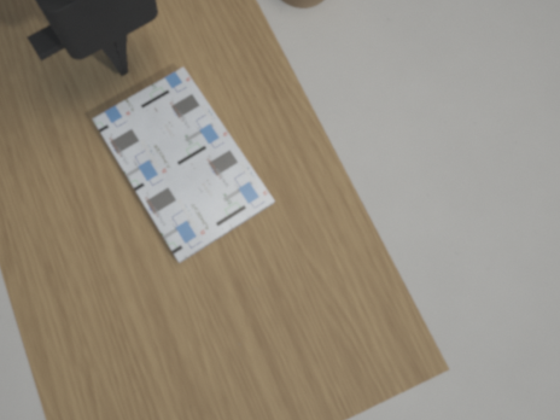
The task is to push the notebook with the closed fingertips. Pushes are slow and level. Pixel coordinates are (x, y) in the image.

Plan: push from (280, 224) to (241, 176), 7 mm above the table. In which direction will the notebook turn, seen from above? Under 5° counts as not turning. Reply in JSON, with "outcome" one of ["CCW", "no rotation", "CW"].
{"outcome": "CCW"}
